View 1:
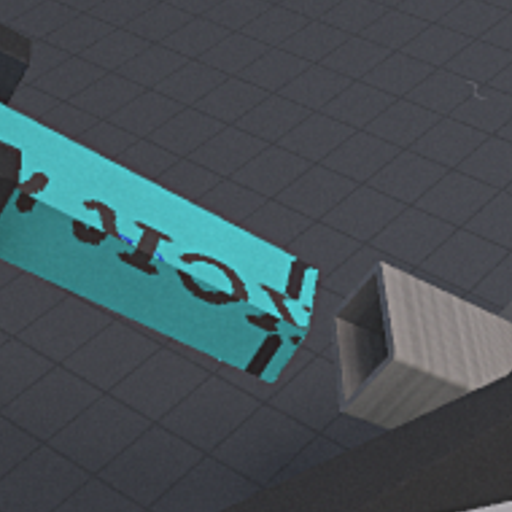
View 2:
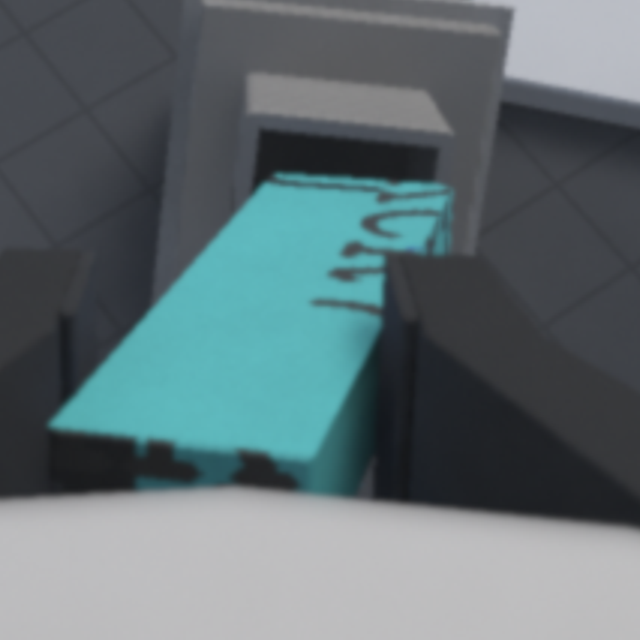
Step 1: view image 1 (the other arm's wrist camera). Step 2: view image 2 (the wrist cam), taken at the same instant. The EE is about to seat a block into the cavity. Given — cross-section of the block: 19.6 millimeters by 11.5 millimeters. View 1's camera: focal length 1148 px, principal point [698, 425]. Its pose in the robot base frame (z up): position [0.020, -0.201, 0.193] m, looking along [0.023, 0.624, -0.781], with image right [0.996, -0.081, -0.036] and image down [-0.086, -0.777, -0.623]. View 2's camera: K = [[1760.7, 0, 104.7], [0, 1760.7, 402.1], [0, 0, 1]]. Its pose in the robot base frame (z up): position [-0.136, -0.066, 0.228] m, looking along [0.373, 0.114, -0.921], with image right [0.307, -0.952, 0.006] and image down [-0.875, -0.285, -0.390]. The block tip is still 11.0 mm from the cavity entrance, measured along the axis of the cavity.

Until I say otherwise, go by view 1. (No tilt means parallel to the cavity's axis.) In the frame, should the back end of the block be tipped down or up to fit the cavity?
down

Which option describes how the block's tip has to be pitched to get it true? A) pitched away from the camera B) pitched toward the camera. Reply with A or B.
A

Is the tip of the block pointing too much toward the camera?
Yes

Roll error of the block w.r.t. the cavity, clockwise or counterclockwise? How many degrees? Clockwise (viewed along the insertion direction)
counterclockwise, 6°
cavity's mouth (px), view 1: [360, 335]
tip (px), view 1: [297, 325]
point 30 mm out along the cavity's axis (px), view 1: [190, 264]
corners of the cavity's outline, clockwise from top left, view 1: [375, 271], [388, 355], [345, 401], [335, 316]
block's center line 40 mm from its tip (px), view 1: [42, 199]
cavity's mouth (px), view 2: [341, 191]
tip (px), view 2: [360, 230]
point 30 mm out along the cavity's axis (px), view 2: [357, 254]
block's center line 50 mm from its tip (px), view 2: [253, 396]
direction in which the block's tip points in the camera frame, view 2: [0.31, -0.36, 0.88]
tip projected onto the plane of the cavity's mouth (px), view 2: [354, 208]
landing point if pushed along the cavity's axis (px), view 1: [355, 349]

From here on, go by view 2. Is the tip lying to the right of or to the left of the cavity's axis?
right

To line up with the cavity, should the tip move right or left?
left
